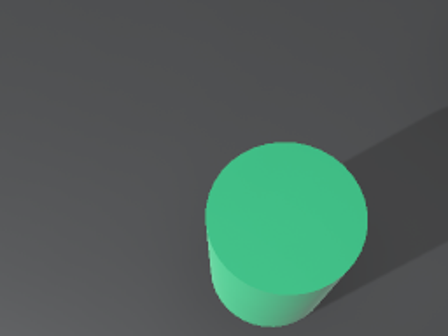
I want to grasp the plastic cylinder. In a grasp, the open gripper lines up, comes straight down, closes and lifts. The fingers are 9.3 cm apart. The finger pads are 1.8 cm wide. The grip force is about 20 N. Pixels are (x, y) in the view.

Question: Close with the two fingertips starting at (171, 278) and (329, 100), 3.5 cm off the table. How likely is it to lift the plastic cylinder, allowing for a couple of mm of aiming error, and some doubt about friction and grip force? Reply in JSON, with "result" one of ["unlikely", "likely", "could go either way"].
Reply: {"result": "unlikely"}
